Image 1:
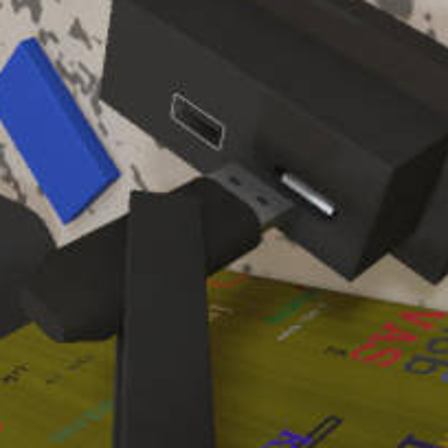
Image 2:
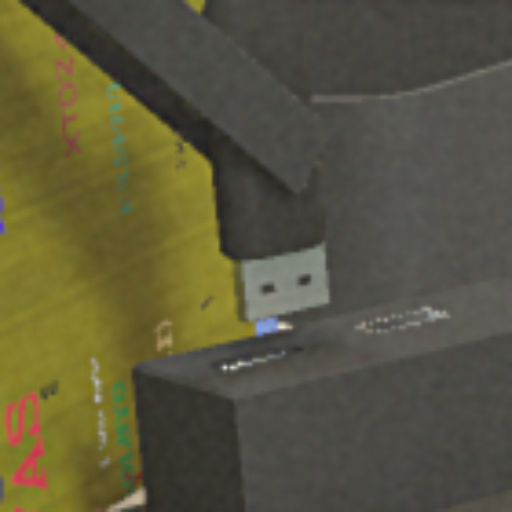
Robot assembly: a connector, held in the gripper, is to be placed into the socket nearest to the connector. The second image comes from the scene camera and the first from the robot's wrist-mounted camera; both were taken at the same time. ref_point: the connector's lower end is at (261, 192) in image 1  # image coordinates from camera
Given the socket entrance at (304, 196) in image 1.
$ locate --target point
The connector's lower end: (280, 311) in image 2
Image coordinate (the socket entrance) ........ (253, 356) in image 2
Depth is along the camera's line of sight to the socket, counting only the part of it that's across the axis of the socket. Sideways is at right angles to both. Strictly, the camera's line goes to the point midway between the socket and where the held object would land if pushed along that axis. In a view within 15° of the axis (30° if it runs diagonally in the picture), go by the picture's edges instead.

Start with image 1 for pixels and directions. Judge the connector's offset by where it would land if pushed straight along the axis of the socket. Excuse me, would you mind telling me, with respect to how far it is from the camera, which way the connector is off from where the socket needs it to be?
Too far from the camera
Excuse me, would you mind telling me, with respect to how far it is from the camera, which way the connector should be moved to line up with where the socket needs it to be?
Nearer the camera
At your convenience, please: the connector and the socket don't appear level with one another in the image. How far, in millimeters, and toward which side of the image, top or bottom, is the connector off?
Toward the top, 4.4 mm
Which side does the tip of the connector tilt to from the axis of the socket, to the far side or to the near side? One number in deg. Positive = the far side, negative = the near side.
0
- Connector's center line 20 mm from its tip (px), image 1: (180, 238)
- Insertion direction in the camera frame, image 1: [0.70, -0.35, 0.62]
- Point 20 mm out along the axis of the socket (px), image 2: (239, 217)
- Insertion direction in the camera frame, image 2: [0.11, 0.99, 0.05]
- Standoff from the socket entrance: 5.4 mm
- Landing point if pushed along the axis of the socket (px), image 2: (283, 349)
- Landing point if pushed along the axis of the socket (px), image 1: (281, 180)
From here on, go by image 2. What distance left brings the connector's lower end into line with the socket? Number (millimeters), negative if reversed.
4.3
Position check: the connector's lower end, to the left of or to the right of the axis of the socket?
Right
